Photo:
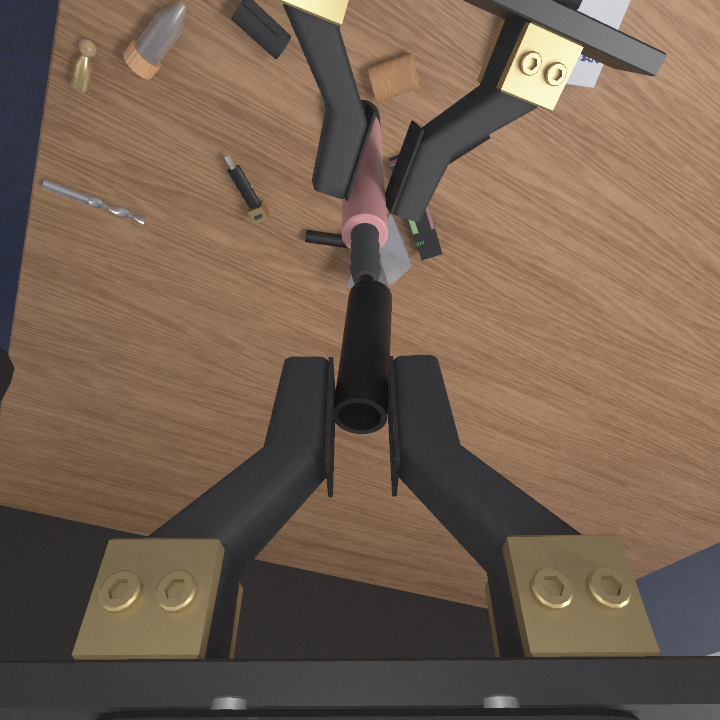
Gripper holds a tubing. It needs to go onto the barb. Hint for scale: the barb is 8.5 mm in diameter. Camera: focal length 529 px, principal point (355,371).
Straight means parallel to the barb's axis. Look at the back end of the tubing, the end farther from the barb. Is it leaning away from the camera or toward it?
Toward it
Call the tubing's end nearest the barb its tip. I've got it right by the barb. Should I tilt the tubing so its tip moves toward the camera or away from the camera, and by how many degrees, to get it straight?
Tip toward the camera, 3°
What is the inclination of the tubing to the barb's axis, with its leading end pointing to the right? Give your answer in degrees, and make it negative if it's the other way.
4
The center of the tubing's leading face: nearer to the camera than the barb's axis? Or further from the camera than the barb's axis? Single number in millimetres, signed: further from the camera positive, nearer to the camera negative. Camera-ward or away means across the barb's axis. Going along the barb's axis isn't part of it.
1.6
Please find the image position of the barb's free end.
(365,280)
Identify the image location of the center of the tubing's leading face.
(370,297)
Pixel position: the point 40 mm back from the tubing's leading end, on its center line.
(360,412)
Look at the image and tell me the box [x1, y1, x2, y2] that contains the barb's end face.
[353, 270, 378, 290]
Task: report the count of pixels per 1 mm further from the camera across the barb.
3.0
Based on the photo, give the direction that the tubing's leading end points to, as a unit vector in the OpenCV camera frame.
[0.07, -0.71, 0.70]
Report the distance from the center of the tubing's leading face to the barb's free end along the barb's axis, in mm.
5.2 mm
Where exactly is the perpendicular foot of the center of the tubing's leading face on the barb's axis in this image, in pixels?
(366,292)
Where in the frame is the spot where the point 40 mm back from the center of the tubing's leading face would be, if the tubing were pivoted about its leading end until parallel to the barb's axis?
(374,418)
